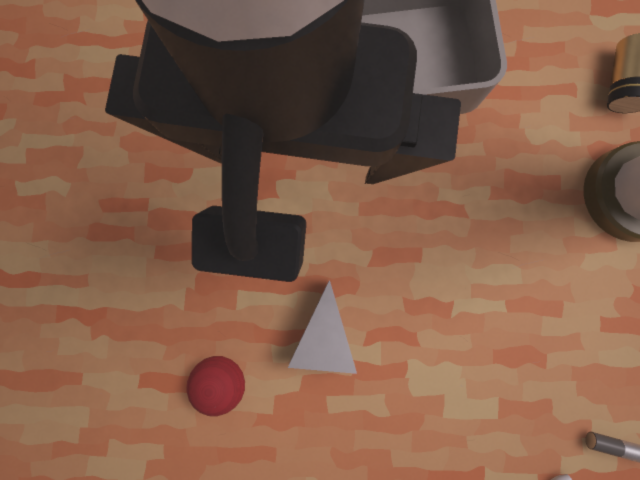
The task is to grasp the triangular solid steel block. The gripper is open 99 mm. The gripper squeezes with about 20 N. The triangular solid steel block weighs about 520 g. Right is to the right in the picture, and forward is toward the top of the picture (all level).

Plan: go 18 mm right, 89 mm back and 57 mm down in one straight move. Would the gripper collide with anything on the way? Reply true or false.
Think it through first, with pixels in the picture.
Path of the gripper's tip: (296, 171) to (321, 293)
Height above the table: 87 mm to 30 mm
Nothing is in the way.
Answer: false
